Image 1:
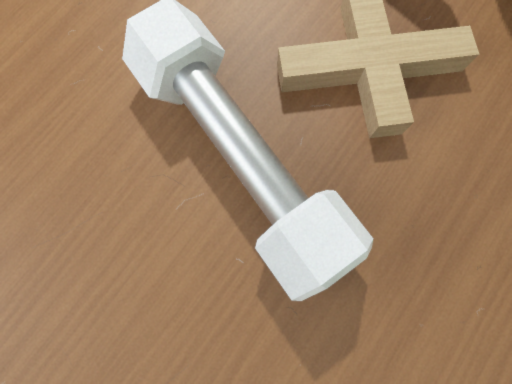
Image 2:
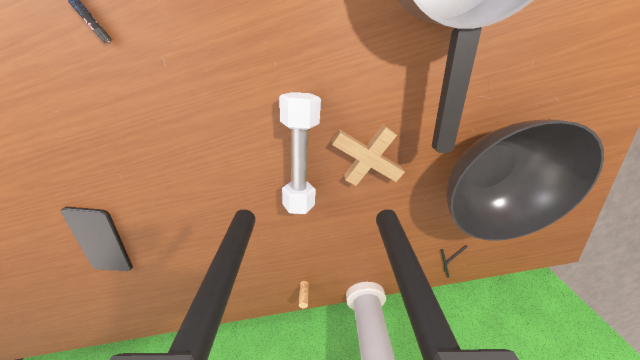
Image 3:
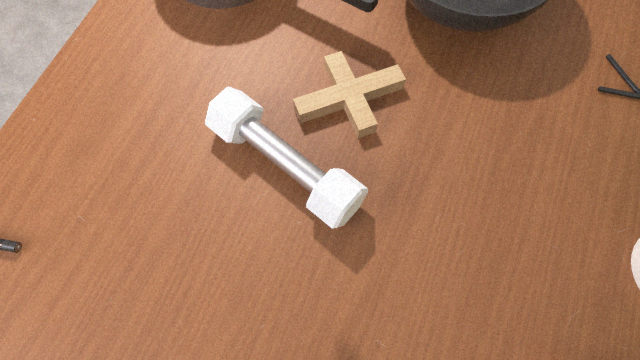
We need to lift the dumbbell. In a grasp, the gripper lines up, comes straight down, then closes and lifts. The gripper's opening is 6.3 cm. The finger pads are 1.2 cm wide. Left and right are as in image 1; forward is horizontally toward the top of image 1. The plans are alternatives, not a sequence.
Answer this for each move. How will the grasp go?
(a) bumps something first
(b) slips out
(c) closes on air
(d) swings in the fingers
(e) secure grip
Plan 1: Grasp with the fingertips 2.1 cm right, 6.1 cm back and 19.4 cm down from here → c
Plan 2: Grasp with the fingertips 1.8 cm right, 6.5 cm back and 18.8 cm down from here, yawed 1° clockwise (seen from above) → c
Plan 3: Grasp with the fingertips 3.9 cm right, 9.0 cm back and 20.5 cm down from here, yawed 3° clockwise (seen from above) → b
